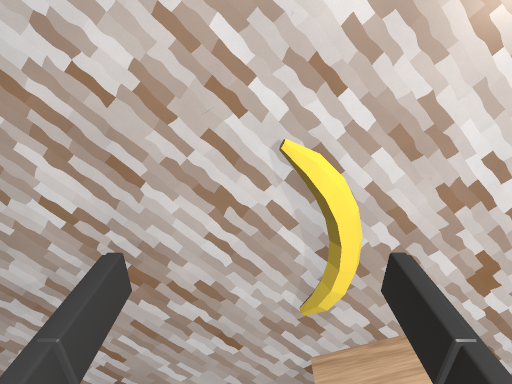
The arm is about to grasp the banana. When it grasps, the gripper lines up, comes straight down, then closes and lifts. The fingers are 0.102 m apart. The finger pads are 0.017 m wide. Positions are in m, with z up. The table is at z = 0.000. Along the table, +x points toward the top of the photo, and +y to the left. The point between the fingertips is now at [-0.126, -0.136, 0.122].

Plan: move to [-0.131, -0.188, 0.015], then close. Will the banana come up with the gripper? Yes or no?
No
